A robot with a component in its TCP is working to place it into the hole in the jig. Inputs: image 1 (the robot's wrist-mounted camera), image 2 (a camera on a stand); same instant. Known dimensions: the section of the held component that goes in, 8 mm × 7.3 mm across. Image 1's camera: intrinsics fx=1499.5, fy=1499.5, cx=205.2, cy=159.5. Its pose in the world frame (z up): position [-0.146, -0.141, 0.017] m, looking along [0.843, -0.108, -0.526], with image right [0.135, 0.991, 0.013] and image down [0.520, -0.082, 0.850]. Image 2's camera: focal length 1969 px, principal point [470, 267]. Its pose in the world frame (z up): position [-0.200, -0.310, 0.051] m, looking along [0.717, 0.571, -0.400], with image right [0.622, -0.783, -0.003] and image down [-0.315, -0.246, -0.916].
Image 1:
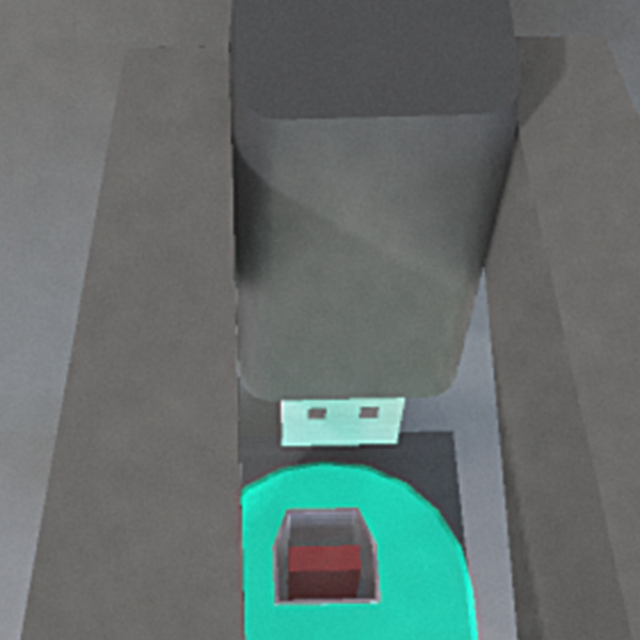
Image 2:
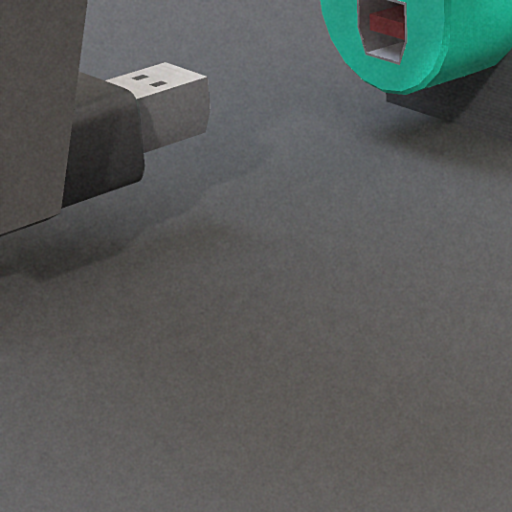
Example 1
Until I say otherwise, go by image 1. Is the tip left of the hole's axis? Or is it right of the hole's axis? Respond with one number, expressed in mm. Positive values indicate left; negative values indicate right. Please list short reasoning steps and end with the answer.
Tip at [336, 398], hole at [324, 555]
Gap along the axis ≈ 31.8 mm
Pushed straight in, it lands at [322, 536]
Its miss has a component of 4.0 px left
Scale that way ≈ 11.21 px/mm
Offset = 4.0 / 11.21 = 0.4 mm
So: 0.4
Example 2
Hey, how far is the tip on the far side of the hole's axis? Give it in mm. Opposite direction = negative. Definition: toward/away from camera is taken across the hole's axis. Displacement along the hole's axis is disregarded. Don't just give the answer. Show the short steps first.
Image 1: tip at [336, 398], hole at [324, 555]
Image 2: tip at [190, 97], hole at [382, 28]
Let g be the gap along the axis, d the offset away from image 1's camera, and s the offset to the right in image 1
s ≈ -0.4 mm
In image 1 it looks 11.0 mm out along the axis: 0.29 g + 0.96 d = 11.0
In image 2 it looks 24.4 mm out along the axis: 0.76 g + 0.34 d + 0.56 s = 24.4
Solving: g = 31.5 mm, d = 1.9 mm
So: 1.9
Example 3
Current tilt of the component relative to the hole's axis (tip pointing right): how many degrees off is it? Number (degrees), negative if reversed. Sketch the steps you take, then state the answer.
Tip at [336, 398]
30 mm back along its center line: [358, 173]
If it were straight, that would be at [356, 184]
The difference has a component of 0.8 px right
At about 18.25 px/mm, that's 0.8 / 18.25 = 0.0 mm
Its back end leans asin(0.0 / 30) = 0° that way
So: 0
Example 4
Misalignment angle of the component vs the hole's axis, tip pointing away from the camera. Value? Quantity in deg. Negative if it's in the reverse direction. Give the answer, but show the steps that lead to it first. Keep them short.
Tip at [336, 398]
30 mm back along its center line: [358, 173]
If it were straight, that would be at [356, 184]
The difference has a component of 11.2 px away from the camera
At about 15.54 px/mm, that's 11.2 / 15.54 = 0.7 mm
Its back end leans asin(0.7 / 30) = 1° that way, so its tip points towards the camera
So: -1
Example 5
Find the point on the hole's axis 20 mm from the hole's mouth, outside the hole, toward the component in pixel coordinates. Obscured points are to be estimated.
[332, 478]
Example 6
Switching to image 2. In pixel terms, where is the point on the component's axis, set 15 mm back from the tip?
[87, 131]
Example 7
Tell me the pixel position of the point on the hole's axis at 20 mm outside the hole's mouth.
[264, 61]
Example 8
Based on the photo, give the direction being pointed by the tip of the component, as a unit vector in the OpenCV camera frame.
[0.70, -0.31, 0.64]
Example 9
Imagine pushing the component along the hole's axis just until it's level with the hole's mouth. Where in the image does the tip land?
[382, 41]
